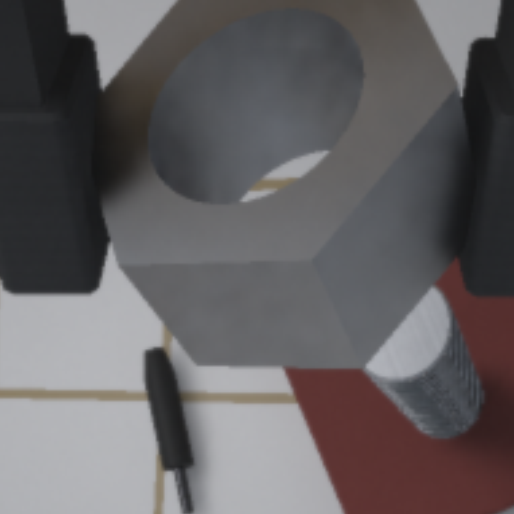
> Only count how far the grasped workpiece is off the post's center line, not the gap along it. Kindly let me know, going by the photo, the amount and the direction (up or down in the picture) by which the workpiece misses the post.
Down, 8.1 mm

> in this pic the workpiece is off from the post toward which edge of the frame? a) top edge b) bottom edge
b

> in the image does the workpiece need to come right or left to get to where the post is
left

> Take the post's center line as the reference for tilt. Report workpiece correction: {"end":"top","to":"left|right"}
{"end":"top","to":"right"}

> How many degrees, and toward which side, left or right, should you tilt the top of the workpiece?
4 degrees, right

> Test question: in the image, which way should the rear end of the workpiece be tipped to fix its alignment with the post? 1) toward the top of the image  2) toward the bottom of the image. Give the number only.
2

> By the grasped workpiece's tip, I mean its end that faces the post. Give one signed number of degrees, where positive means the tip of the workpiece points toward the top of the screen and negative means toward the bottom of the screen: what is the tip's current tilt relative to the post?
-19

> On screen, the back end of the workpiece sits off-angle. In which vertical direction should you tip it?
Down
